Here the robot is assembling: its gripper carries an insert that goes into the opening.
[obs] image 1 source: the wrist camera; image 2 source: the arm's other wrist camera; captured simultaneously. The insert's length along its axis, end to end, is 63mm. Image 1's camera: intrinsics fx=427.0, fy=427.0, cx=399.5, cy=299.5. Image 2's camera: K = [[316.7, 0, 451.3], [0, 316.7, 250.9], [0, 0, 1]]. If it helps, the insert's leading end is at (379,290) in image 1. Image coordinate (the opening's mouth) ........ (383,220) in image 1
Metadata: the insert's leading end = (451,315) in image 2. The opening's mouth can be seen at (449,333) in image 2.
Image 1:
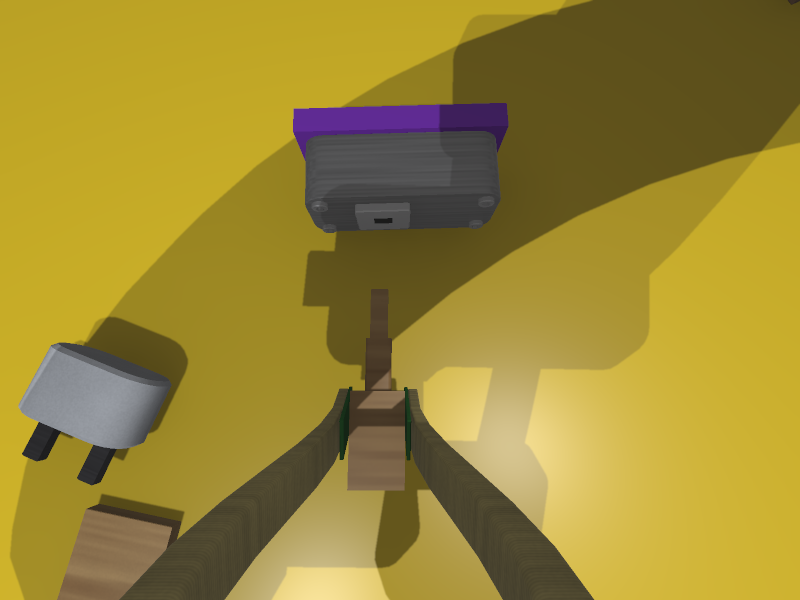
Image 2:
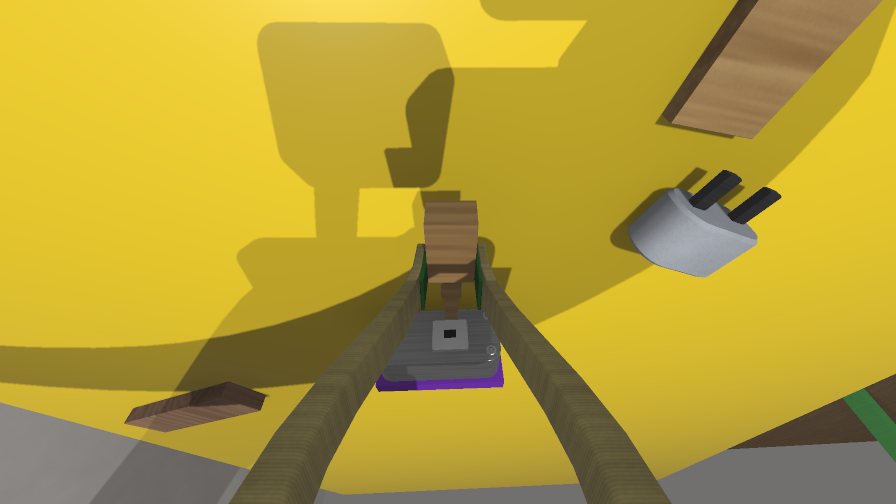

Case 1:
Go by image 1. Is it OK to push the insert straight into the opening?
Not yet. Swing the insert's tail end 2° right, pivoting on its tip. Move the insert 1.9 mm right and 5.1 mm away from the camera. Then slide it straight in.
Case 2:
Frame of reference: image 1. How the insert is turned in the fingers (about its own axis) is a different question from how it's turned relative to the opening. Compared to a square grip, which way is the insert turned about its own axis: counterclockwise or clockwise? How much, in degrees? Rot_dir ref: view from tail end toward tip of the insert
0°
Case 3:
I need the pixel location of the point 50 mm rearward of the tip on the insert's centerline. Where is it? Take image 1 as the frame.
(377,441)
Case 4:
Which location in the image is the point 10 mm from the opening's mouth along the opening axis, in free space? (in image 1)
(384,246)
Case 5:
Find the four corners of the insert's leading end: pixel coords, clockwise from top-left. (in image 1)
(370,288), (388,289), (388,291), (371,291)
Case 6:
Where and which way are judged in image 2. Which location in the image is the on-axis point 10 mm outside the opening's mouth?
(449,324)
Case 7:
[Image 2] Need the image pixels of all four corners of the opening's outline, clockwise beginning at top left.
(443,329), (455,329), (456,337), (443,338)
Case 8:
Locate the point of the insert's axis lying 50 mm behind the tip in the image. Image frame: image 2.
(451,241)
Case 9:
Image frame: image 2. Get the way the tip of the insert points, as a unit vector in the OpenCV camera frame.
[0.00, 0.68, 0.73]
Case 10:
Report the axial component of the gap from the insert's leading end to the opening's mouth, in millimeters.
27.5 mm
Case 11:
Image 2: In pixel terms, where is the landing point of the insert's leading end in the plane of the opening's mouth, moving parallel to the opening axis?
(453,342)
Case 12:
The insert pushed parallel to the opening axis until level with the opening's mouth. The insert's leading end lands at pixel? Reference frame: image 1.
(378,215)
